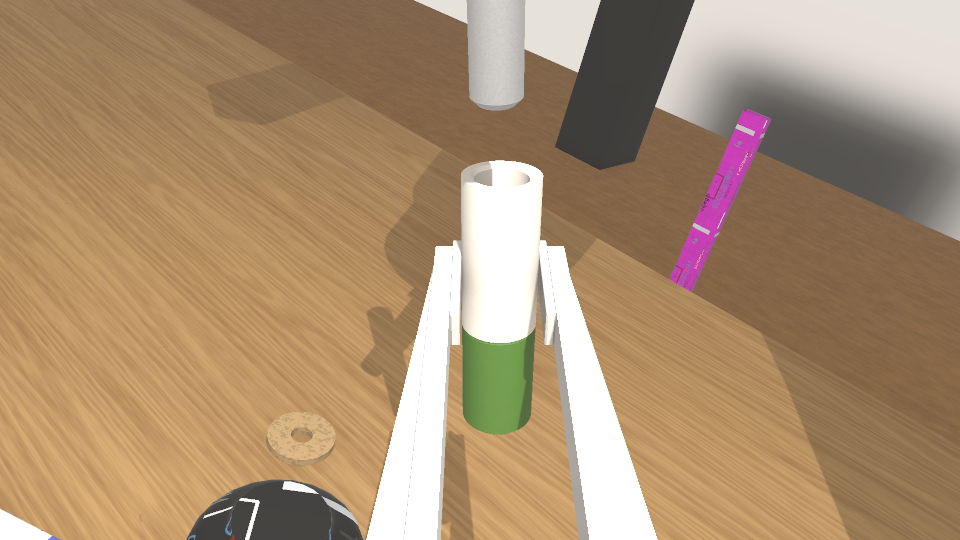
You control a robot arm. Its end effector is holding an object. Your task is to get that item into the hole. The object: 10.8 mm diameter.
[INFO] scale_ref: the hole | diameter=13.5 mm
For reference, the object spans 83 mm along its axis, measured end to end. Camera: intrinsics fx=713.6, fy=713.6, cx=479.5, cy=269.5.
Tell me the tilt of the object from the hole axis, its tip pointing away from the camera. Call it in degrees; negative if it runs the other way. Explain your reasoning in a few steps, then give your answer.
Tip at [496, 103]
10 mm back along its center line: [496, 53]
If it were straight, that would be at [497, 52]
The difference has a component of 0.8 px towards the camera
At about 1.14 px/mm, that's 0.8 / 1.14 = 0.7 mm
Its back end leans asin(0.7 / 10) = 4° that way, so its tip points away from the camera
=> 4

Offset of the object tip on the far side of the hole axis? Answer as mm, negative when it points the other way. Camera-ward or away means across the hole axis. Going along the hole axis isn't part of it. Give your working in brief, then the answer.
Tip at [496, 103], hole at [501, 175]
Gap along the axis ≈ 22.7 mm
Pushed straight in, it lands at [494, 208]
Its miss has a component of 33.0 px towards the camera
Scale that way ≈ 1.71 px/mm
Offset = 33.0 / 1.71 = 19.3 mm
=> -19.3

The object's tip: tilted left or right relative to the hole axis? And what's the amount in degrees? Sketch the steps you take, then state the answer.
Tip at [496, 103]
10 mm back along its center line: [496, 53]
If it were straight, that would be at [497, 52]
The difference has a component of 1.2 px left
At about 5.2 px/mm, that's 1.2 / 5.2 = 0.2 mm
Its back end leans asin(0.2 / 10) = 1° that way, so its tip points right
=> 1 degree right

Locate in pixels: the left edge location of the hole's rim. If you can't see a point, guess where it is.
[473, 174]

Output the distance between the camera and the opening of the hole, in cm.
17.2 cm

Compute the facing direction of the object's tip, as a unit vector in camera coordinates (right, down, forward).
[0.02, 0.84, 0.55]

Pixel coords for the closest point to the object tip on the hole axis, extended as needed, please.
[504, 79]
